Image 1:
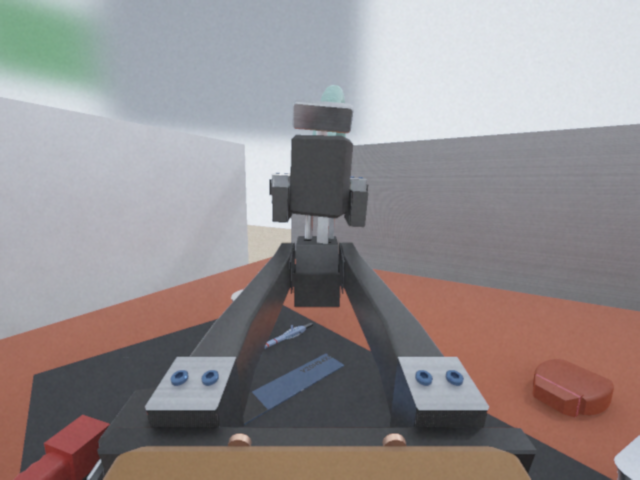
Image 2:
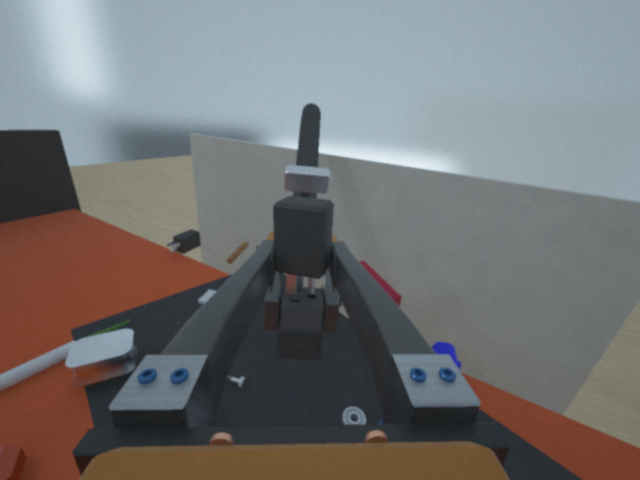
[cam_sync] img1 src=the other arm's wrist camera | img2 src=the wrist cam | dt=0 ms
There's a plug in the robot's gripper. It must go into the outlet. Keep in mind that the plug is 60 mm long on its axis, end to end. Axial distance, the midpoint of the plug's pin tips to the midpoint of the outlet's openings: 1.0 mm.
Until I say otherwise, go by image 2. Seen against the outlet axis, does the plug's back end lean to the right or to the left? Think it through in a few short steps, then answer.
Tip at (302, 291)
50 mm back along its center line: (304, 217)
If it were straight, that would be at (308, 217)
The difference has a component of 4.7 px to the left
At about 1.69 px/mm, that's 4.7 / 1.69 = 2.8 mm
Its back end leans asin(2.8 / 50) = 3° that way, so its tip points to the right
Final answer: Left

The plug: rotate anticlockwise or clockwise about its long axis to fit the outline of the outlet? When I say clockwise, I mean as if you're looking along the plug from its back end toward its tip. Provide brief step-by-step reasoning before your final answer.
Across its tip, its midline runs from (290, 289) to (314, 293)
Matched to the outlet, that would run from (290, 291) to (315, 291)
So it's rolled about 18° clockwise
Final answer: Anticlockwise

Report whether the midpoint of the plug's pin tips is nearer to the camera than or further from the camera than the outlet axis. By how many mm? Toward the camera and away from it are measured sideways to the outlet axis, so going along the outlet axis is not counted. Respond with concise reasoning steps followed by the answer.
Image 2: tip at (302, 291), outlet at (302, 295)
Image 1: tip at (317, 239), outlet at (317, 240)
Let g be the gap along the axis, d the offset away from image 2's camera, and s the offset to the right in image 2
s ≈ -0.4 mm
In image 2 it looks 2.7 mm out along the axis: 0.85 g + 0.52 d = 2.7
In image 1 it looks 0.1 mm out along the axis: 0.97 g - 0.25 d + 0.01 s = 0.1
Solving: g = 1.0 mm, d = 3.5 mm
Final answer: 3.5 mm further
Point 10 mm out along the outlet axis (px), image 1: (317, 224)
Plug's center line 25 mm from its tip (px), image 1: (319, 199)
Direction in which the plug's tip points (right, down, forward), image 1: [-0.06, 0.97, 0.25]
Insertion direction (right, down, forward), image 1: [0.00, 0.97, 0.24]
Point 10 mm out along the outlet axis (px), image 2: (304, 282)
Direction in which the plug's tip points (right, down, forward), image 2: [-0.03, 0.94, 0.34]
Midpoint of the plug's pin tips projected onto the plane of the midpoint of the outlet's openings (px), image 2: (302, 292)
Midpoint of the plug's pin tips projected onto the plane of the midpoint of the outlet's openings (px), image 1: (317, 241)
